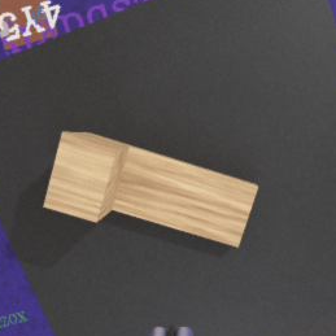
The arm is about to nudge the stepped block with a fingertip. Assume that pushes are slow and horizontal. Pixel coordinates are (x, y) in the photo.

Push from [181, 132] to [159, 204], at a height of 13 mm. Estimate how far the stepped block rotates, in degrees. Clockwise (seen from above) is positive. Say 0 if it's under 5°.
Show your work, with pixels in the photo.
In the photo, it goes mostly down.
The center of mass is at [134, 183].
The push's line passes right of the center of mass.
Pushing down, right of the center of mass, turns it clockwise.
Answer: 36
